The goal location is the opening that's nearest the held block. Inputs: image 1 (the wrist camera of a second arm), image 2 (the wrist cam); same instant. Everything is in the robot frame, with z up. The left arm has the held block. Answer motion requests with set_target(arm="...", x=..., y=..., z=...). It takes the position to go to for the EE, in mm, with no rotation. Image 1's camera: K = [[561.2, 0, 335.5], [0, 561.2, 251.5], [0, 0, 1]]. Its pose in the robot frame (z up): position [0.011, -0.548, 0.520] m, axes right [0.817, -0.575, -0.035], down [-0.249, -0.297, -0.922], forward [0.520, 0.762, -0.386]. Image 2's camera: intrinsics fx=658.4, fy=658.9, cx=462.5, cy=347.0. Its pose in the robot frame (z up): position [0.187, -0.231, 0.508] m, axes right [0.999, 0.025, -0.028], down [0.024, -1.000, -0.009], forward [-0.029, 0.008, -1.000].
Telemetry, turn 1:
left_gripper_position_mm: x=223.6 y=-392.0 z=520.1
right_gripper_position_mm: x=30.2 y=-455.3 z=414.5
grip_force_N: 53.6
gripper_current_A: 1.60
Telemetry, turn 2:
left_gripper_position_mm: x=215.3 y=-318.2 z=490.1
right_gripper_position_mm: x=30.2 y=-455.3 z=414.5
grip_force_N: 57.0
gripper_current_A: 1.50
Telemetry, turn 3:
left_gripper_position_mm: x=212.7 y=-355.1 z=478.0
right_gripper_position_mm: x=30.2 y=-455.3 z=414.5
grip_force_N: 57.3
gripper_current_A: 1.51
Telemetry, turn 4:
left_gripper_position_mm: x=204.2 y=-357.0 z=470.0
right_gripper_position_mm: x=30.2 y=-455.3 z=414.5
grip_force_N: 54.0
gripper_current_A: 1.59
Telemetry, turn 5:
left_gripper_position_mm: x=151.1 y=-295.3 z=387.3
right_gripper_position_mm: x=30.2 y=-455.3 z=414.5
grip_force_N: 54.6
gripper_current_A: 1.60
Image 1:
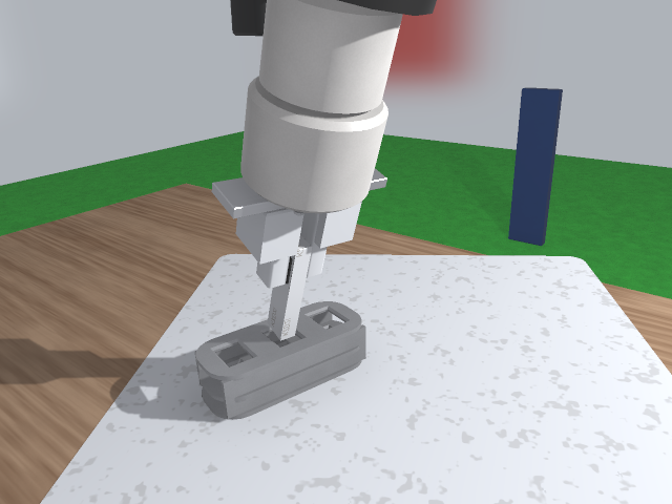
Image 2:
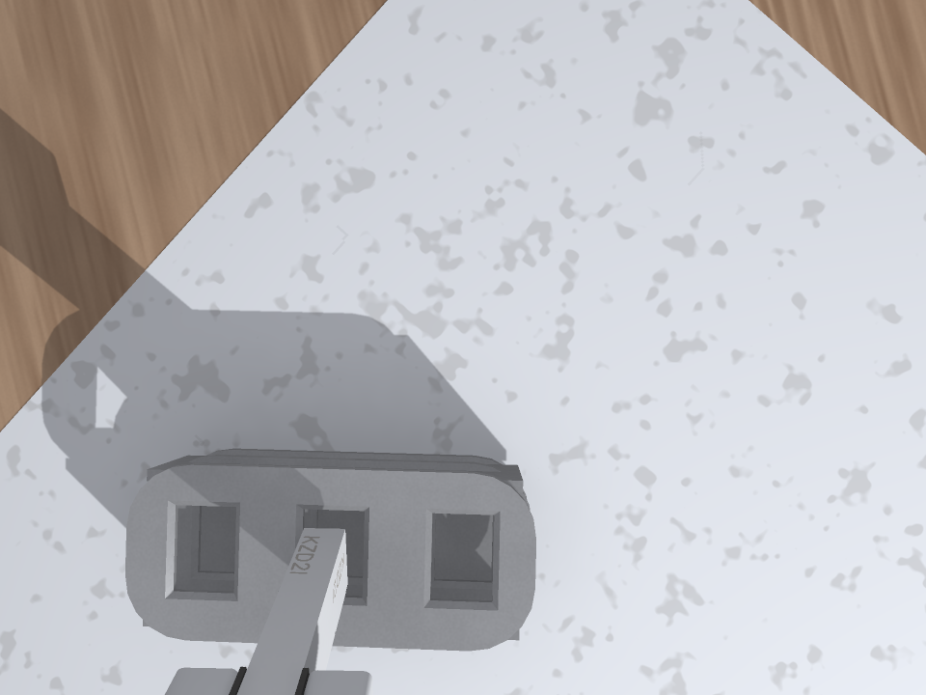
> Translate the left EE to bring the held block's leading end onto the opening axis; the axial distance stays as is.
set_target(arm="left", x=151.7, y=-296.0, z=387.3)
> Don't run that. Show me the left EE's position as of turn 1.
x=223.6 y=-392.0 z=520.1
